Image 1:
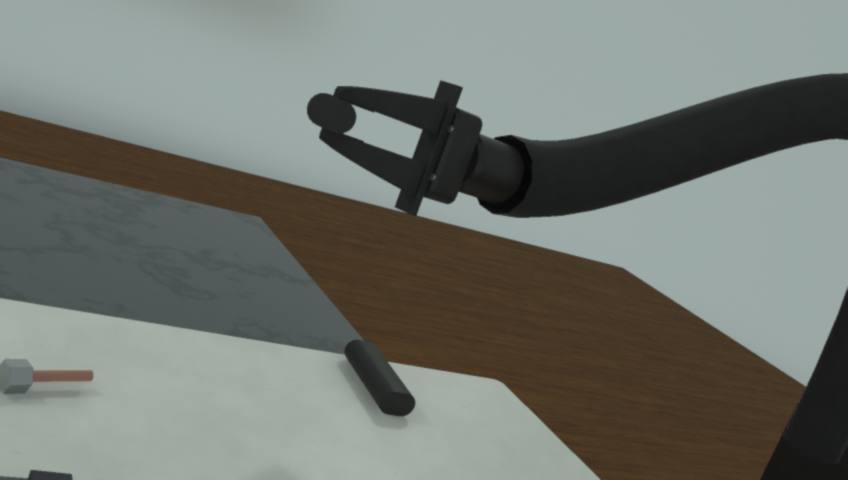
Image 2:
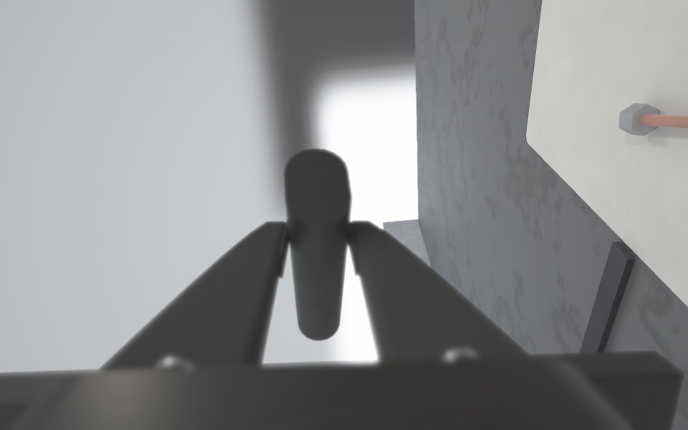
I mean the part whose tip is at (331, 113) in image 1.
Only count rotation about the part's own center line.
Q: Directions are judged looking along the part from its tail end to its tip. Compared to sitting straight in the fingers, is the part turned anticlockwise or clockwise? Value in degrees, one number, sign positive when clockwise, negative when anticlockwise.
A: -3
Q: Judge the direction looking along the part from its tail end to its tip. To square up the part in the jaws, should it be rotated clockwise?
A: Yes
